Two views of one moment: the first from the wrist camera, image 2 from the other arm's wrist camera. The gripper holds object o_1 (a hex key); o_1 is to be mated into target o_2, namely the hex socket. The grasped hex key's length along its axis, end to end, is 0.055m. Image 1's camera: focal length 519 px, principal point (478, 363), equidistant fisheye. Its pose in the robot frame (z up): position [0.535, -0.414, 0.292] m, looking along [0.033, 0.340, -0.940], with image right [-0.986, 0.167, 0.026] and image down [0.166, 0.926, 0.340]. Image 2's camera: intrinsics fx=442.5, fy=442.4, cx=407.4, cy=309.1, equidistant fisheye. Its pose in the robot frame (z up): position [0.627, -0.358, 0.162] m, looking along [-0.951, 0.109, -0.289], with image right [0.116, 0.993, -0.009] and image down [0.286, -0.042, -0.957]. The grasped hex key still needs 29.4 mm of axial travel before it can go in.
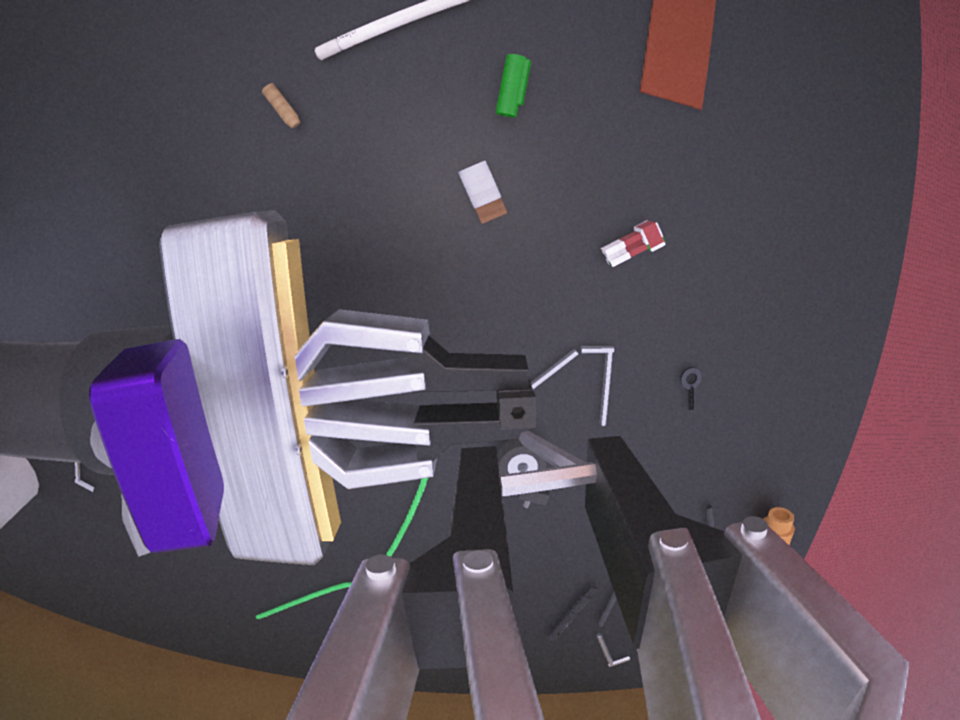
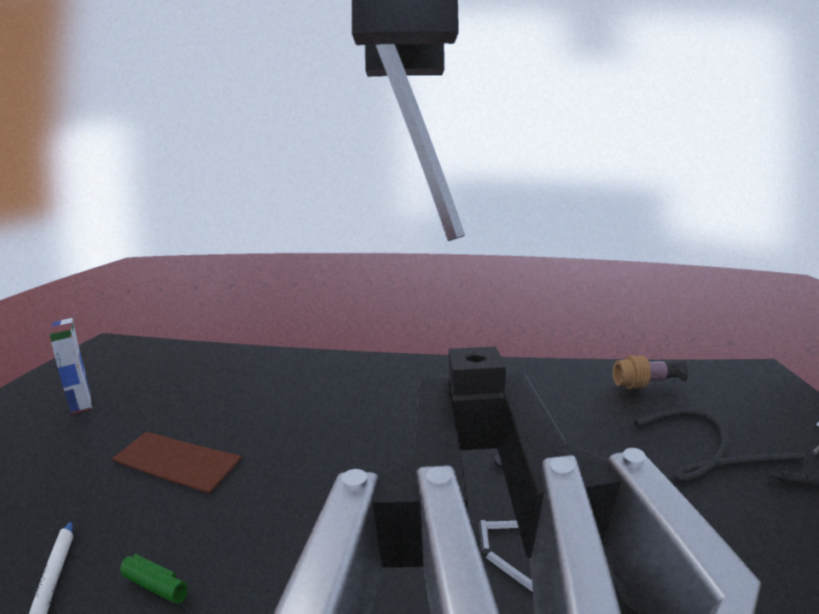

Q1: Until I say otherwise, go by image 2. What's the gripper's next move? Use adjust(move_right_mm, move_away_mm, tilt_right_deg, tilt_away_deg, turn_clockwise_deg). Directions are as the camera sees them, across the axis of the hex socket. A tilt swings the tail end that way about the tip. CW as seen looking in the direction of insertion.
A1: adjust(4.3, 0.9, 17, -6, 1)
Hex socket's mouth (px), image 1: (518, 413)
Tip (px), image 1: (525, 437)
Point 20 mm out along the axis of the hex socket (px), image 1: (523, 437)
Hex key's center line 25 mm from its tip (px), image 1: (548, 451)
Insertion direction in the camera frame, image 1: [-0.03, -0.30, 0.95]
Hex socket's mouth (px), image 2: (475, 357)
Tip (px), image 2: (456, 238)
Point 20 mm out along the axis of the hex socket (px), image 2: (475, 278)
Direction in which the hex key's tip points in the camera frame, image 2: [0.33, 0.93, 0.13]
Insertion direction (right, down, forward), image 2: [0.05, 0.96, 0.29]
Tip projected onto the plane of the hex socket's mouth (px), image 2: (458, 358)
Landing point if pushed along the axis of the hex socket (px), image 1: (516, 402)
